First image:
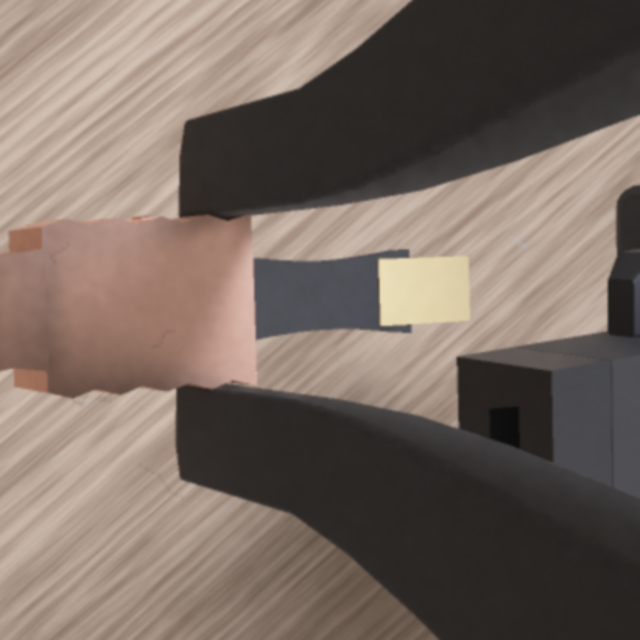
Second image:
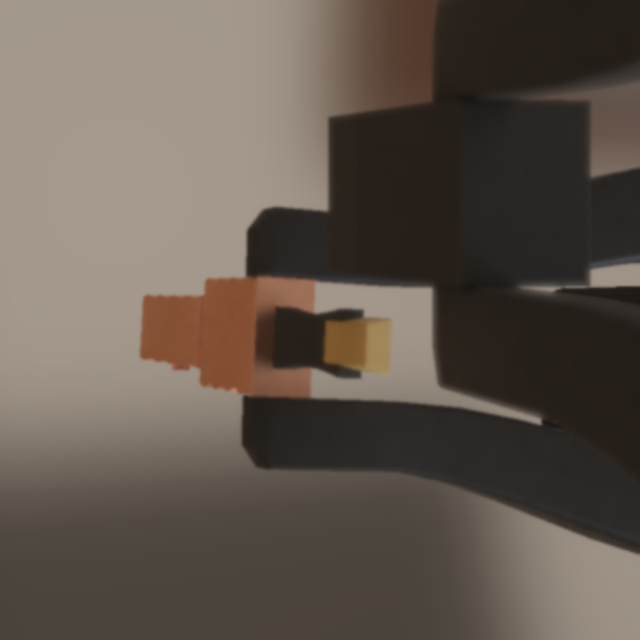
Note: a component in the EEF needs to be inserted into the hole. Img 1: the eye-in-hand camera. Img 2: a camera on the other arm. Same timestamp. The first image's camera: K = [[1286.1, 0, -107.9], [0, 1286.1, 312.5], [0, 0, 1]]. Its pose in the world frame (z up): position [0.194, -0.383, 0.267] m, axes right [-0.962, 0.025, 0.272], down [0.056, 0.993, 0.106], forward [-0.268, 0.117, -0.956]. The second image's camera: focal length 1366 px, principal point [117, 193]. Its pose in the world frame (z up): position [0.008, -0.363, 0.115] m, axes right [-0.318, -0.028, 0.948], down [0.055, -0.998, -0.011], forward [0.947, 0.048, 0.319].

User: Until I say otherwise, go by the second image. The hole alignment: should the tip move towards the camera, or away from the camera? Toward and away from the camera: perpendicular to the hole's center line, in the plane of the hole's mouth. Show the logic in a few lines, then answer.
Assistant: The second image: tip at [378, 345], hole at [383, 193]
The first image: tip at [458, 288], hole at [503, 437]
Let g be the gap along the axis, d the offset away from the second image's camera, and s the offset downward in the second image
s ≈ 13.7 mm
In the second image it looks 0.4 mm out along the axis: 0.41 g - 0.9 d + 0.13 s = 0.4
In the first image it looks 0.2 mm out along the axis: 0.71 g - 0.69 d - 0.13 s = 0.2
Solving: g = 7.7 mm, d = 5.0 mm
Answer: Towards

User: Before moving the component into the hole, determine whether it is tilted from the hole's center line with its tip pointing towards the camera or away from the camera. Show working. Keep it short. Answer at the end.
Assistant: Tip at [378, 345]
50 mm back along its center line: [192, 330]
If it were straight, that would be at [218, 303]
The difference has a component of 22.5 px towards the camera
At about 7.46 px/mm, that's 22.5 / 7.46 = 3.0 mm
Its tail end leans asin(3.0 / 50) = 3° that way, so its tip points away from the camera
Answer: Away
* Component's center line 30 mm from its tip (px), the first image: [129, 304]
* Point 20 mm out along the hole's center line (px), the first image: [318, 474]
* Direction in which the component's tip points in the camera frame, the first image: [0.96, -0.05, 0.29]
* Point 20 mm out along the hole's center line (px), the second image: [301, 193]
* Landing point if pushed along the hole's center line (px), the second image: [414, 355]
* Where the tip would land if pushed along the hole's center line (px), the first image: [527, 278]
